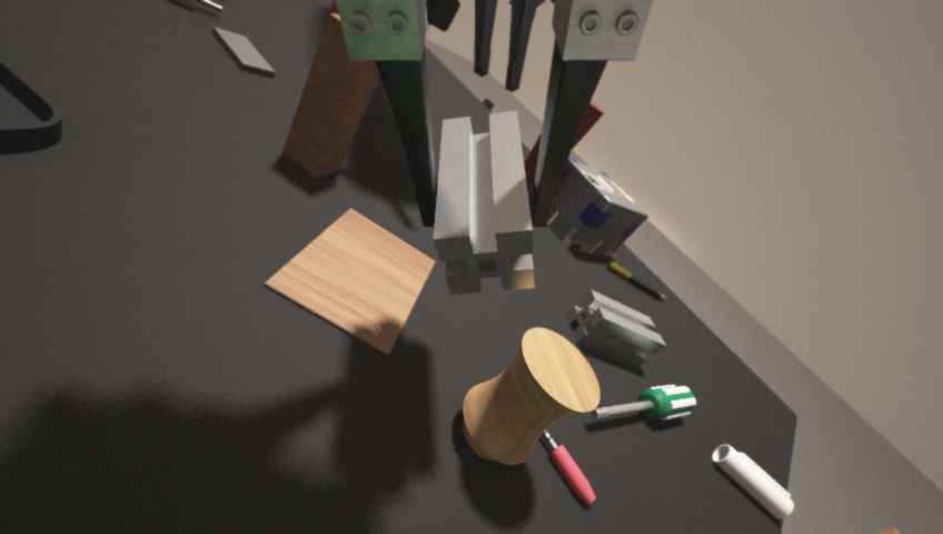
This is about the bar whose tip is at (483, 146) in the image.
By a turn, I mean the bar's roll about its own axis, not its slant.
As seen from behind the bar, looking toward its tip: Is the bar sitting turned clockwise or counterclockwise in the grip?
counterclockwise

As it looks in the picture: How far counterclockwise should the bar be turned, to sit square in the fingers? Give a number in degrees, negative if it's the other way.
-8
